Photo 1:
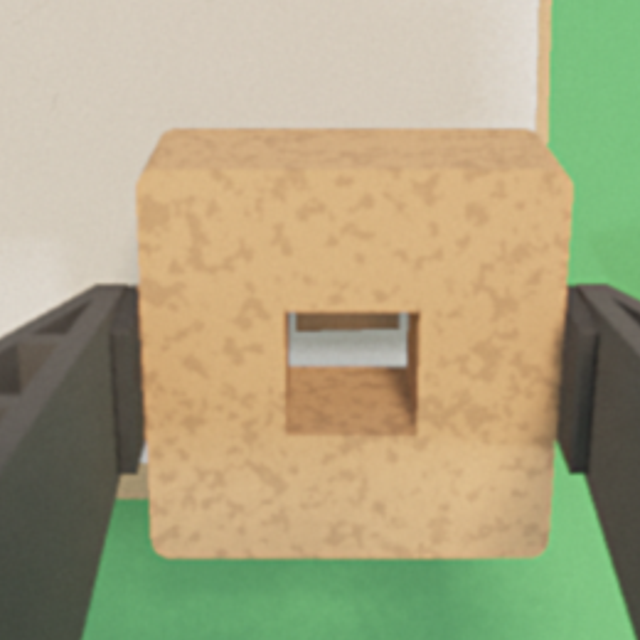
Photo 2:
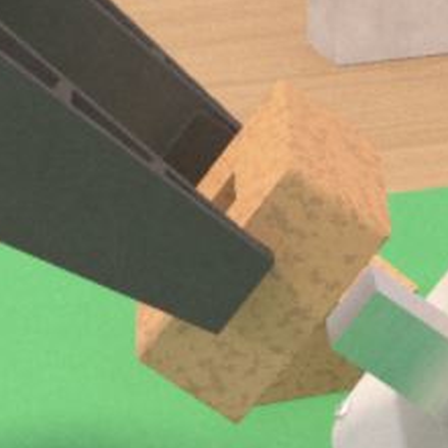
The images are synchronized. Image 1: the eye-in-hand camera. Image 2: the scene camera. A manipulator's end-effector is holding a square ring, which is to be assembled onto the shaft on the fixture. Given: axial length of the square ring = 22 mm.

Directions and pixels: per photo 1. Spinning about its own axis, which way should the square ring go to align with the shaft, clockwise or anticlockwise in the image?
It should go anticlockwise.
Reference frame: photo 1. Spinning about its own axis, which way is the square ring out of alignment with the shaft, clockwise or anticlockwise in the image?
It's out clockwise.
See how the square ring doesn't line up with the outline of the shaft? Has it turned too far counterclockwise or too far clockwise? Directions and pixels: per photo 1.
clockwise
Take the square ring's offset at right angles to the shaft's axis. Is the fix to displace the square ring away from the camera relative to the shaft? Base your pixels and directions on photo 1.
No
